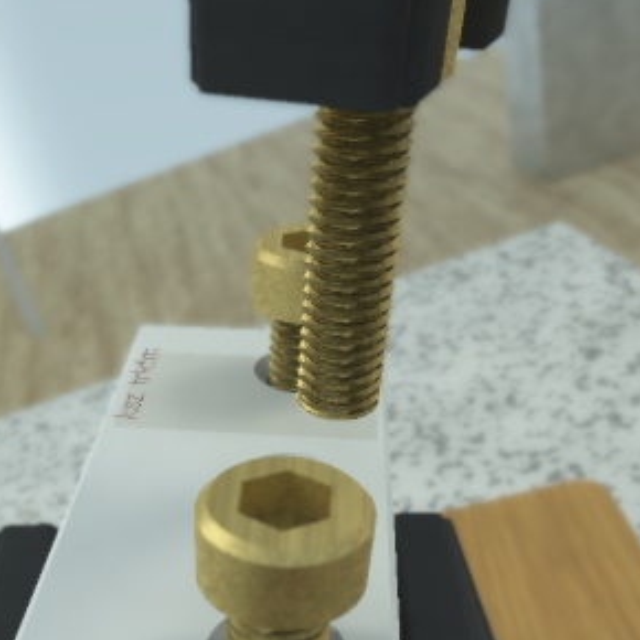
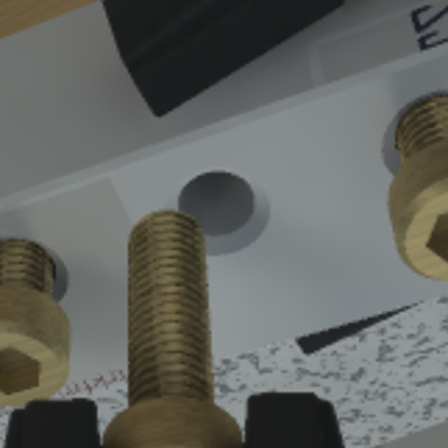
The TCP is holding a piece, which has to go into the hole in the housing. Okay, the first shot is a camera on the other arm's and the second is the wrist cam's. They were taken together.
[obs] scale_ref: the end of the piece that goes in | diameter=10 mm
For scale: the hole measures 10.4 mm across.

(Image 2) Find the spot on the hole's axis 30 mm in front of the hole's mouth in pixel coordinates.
(228, 375)
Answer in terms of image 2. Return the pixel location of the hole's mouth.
(216, 213)
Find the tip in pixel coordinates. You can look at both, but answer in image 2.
(166, 240)
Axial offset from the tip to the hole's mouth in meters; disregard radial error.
0.0084 m
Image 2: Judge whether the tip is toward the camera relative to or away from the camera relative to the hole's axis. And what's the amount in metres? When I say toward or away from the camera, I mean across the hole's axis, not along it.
toward, 0.0028 m
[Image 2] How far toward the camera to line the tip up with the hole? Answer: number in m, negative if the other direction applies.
-0.0028
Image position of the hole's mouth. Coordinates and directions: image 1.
(292, 483)
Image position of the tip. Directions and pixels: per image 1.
(337, 401)
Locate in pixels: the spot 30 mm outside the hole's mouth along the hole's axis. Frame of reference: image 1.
(308, 231)
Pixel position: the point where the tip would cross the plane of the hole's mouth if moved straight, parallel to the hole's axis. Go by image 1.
(331, 461)
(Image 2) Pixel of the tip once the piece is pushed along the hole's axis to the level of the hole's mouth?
(165, 198)
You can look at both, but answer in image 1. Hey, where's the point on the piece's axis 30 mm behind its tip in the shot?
(364, 123)
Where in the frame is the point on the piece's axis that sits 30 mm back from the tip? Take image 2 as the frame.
(171, 414)
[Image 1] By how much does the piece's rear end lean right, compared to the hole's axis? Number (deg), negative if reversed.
0
